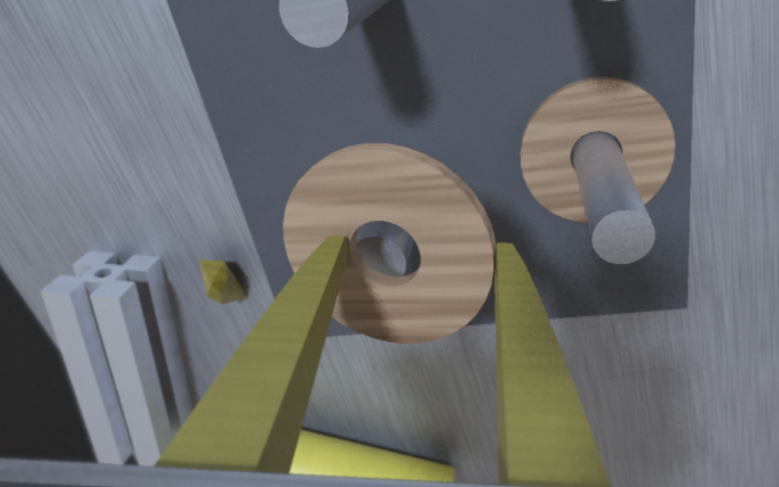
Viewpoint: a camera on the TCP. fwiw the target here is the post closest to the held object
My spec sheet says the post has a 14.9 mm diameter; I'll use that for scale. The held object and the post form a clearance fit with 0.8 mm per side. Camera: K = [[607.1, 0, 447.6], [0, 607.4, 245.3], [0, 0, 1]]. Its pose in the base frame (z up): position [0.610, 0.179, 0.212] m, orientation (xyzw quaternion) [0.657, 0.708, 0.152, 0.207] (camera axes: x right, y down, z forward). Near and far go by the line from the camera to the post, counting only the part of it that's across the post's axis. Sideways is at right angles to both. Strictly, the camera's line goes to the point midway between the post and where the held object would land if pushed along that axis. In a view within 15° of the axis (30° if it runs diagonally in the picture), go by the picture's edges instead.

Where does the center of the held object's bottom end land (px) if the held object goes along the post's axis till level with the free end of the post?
[401, 216]
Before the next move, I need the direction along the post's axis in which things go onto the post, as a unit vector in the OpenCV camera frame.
[0.09, -0.49, 0.87]
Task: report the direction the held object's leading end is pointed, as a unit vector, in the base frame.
[-0.01, 0.15, -0.99]
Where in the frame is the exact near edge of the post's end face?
[386, 238]
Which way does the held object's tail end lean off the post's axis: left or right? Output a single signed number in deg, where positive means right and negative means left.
-8.1
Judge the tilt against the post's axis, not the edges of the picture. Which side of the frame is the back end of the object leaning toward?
Left
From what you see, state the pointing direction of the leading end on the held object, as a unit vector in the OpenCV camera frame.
[0.24, -0.47, 0.85]
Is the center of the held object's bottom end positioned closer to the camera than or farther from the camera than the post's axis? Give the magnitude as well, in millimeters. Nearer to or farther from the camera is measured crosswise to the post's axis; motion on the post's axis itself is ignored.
15.1 mm closer
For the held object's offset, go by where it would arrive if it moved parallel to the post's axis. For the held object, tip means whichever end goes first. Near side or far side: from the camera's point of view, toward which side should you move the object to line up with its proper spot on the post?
Far side
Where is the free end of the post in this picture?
[377, 261]
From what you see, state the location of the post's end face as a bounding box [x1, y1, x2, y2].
[349, 236, 406, 286]
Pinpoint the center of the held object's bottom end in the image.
[390, 245]
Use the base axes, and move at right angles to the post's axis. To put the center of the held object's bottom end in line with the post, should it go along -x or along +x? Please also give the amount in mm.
13.9 mm +x
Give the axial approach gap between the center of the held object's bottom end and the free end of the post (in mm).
15.0
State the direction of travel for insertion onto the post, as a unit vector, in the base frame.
[0.00, 0.00, -1.00]
